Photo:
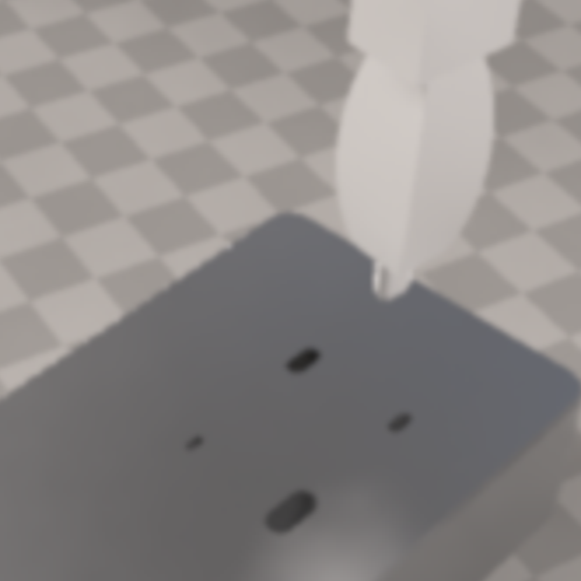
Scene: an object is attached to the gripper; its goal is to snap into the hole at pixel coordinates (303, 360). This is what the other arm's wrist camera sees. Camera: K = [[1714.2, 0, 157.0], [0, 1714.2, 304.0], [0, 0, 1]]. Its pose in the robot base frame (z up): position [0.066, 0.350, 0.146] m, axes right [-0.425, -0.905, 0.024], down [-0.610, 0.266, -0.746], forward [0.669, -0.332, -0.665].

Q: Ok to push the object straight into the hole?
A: Not yet. Roll the object 9° counterclockwise, as seen from its back end. Shift the object 8.1 mm left and 4.9 mm away from the camera. Then guide it straight in.
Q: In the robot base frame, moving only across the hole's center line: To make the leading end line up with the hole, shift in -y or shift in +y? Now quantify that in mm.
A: +y, 3.8 mm
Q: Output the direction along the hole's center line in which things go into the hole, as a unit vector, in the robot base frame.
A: [0.00, 0.00, -1.00]
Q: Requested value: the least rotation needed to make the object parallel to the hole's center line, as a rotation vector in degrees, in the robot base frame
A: [0, 0, 0]
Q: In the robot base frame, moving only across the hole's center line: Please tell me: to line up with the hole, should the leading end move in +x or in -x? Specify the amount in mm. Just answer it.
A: +x, 8.6 mm
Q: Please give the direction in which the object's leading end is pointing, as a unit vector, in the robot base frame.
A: [0.00, 0.00, -1.00]
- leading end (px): (391, 291)
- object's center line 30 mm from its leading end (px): (431, 35)
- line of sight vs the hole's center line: 47°
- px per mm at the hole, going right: 9.3
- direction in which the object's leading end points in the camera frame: [-0.02, 0.75, 0.67]
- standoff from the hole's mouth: 15.5 mm
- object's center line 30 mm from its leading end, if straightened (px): (431, 35)
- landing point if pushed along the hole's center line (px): (374, 402)
